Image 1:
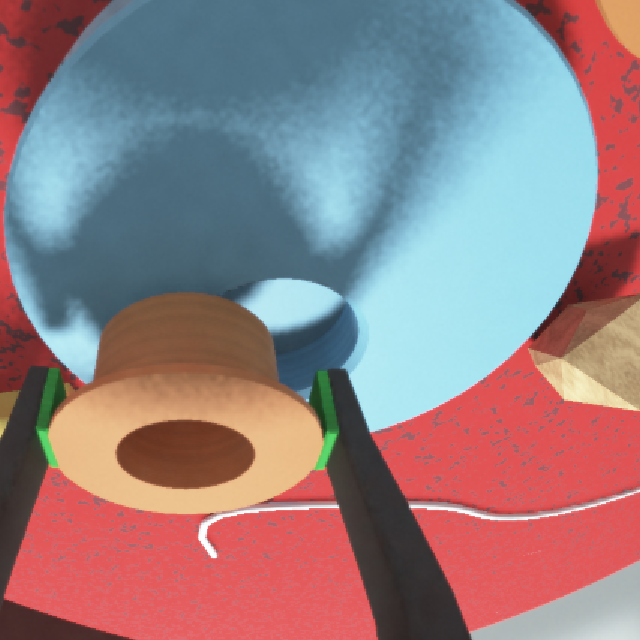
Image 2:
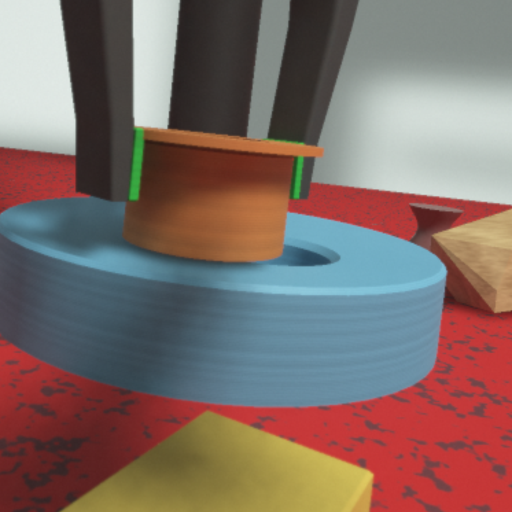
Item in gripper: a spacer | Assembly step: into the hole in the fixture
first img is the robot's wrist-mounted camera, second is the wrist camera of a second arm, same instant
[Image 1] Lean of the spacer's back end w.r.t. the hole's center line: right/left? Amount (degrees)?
0 degrees
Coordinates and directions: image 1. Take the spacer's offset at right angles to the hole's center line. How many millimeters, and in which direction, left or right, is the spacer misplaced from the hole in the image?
20.3 mm, left
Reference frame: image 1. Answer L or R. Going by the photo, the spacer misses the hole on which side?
L
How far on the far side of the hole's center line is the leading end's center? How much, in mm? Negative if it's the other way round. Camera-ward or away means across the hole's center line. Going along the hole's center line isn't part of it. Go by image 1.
-2.3
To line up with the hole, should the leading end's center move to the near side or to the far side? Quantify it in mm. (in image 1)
Far side, 2.3 mm
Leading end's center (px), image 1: (186, 356)
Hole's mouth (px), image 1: (275, 350)
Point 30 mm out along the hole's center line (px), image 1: (289, 462)
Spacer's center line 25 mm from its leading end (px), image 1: (185, 451)
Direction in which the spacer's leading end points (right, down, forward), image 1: [0.00, -0.63, 0.78]
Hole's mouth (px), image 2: (257, 245)
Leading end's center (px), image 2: (202, 241)
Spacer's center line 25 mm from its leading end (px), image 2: (213, 141)
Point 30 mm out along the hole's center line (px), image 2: (269, 135)
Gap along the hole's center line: 2.2 mm
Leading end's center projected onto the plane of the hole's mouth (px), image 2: (201, 250)
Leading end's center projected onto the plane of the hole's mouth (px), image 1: (186, 349)
